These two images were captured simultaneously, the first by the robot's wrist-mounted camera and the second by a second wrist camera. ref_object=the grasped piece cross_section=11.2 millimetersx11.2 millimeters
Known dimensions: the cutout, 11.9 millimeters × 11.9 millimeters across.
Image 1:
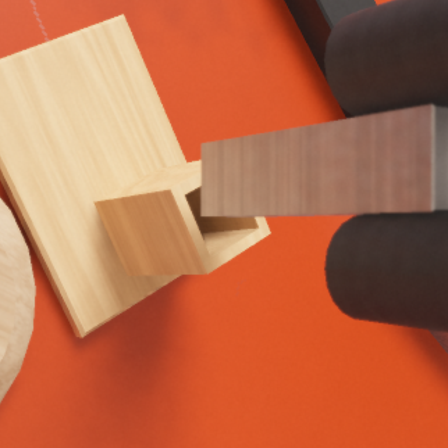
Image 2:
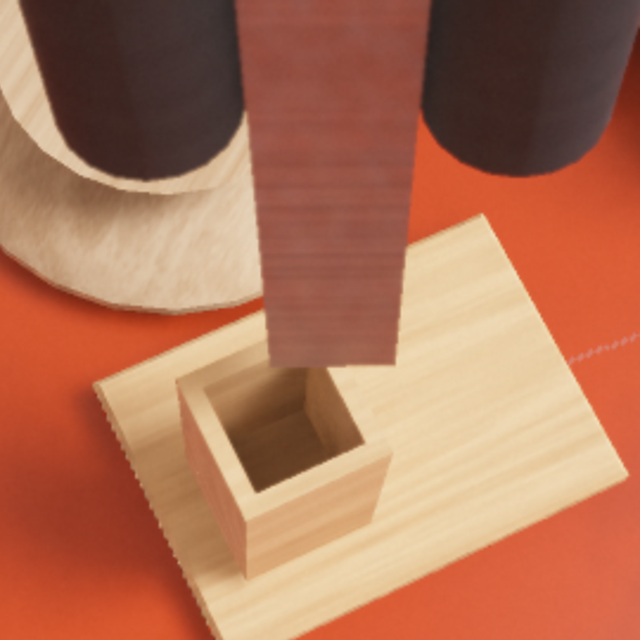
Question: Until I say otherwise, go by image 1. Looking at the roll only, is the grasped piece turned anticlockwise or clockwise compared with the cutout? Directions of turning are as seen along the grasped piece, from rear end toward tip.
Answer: Clockwise

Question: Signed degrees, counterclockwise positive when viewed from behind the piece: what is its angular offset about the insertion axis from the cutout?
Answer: -26

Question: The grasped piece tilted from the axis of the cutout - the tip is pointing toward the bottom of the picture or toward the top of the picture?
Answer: Up

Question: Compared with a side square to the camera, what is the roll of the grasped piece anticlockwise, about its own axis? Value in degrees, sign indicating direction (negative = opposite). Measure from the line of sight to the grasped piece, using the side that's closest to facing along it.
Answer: -6

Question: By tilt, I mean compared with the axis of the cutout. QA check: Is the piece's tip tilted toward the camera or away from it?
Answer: The tip is tilted 6° away from the camera.

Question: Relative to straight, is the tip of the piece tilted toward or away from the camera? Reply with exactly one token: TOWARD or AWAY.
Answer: AWAY

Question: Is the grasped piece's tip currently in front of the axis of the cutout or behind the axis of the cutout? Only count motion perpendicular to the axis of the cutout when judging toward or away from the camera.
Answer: In front

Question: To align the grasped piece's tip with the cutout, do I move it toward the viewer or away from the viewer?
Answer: Away
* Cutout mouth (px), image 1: (223, 212)
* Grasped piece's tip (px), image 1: (231, 181)
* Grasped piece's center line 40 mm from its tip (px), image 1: (412, 165)
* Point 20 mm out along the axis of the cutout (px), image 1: (301, 202)
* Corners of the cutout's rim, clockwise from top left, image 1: (184, 195), (234, 167), (259, 228), (211, 258)
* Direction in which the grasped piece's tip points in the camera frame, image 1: [-0.55, 0.00, 0.83]
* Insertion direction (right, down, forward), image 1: [-0.63, 0.06, 0.78]
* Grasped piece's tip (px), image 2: (331, 312)
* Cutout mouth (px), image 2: (284, 415)
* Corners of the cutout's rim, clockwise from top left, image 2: (202, 388), (312, 339), (366, 443), (255, 494)
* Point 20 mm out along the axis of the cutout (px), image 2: (290, 335)
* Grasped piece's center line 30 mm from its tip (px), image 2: (331, 103)
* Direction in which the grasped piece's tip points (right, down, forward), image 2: [0.00, 0.32, 0.95]
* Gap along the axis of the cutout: 11 mm
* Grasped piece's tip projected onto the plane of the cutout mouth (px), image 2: (325, 355)
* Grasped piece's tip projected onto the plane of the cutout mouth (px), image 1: (192, 187)

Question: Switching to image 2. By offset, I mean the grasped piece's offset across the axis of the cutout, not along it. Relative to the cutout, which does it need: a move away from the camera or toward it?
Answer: toward

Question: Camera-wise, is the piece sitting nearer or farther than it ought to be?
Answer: farther

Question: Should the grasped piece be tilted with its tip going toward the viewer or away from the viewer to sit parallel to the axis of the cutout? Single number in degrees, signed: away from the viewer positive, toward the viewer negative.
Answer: 5

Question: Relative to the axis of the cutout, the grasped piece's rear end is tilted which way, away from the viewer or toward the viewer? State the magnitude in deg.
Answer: Away, 5 deg
